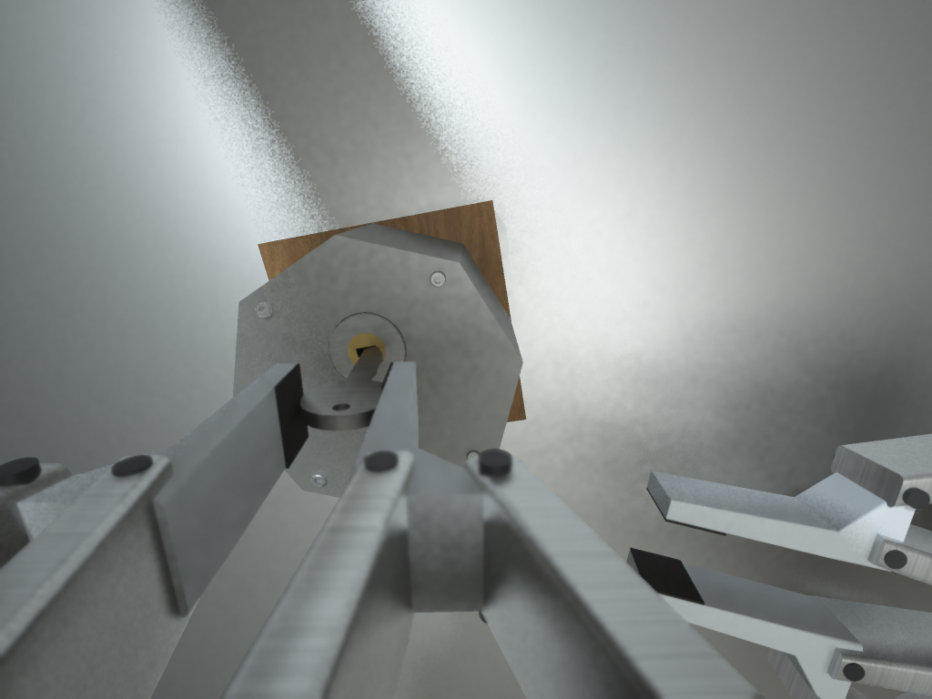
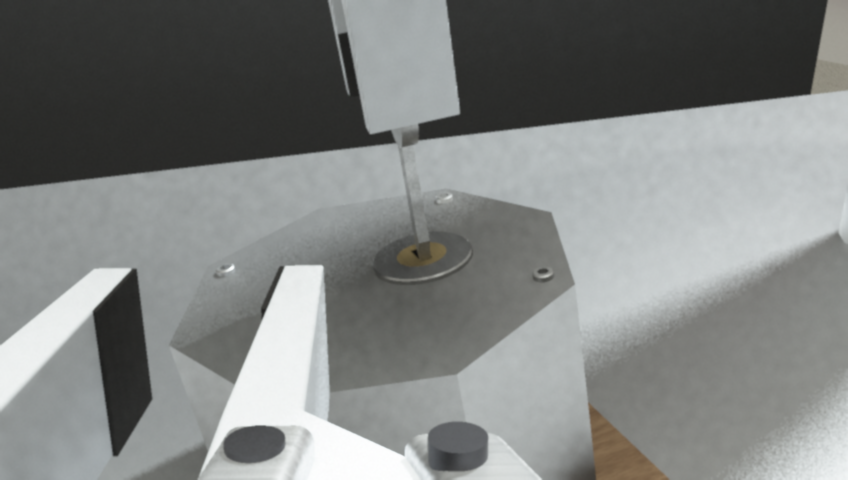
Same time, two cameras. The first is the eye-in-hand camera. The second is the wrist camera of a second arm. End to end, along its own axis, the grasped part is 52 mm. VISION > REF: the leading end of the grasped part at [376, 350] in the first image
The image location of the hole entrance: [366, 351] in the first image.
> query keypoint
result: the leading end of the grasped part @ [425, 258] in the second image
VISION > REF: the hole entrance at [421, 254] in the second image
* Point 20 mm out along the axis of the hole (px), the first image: [351, 374]
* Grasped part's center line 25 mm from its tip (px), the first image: [361, 378]
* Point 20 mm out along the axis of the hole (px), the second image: [406, 179]
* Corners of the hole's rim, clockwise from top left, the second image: [410, 251], [422, 247], [432, 257], [421, 261]
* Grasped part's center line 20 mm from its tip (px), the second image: [412, 184]
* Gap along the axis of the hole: 0.2 mm
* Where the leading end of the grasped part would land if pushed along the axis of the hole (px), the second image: [425, 259]
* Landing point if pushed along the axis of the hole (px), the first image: [376, 350]
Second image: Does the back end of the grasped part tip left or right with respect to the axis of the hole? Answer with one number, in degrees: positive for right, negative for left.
1
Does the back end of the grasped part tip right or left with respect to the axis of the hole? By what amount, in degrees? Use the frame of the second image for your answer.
1° right
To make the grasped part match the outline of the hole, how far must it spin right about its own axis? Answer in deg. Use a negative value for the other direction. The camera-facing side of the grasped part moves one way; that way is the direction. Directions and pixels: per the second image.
10
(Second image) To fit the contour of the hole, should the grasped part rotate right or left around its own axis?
Right
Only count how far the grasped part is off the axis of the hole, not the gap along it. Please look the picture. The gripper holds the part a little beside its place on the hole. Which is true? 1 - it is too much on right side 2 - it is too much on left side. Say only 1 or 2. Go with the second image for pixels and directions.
1
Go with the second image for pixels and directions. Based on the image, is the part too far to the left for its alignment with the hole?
No
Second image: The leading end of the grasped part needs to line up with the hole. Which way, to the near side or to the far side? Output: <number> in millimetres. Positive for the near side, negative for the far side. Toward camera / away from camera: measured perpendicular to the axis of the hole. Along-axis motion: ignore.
-3.1
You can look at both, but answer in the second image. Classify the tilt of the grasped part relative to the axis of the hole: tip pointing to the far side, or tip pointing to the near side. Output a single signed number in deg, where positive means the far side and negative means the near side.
2
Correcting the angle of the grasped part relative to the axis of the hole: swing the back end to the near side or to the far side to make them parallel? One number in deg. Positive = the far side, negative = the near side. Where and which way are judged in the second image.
2
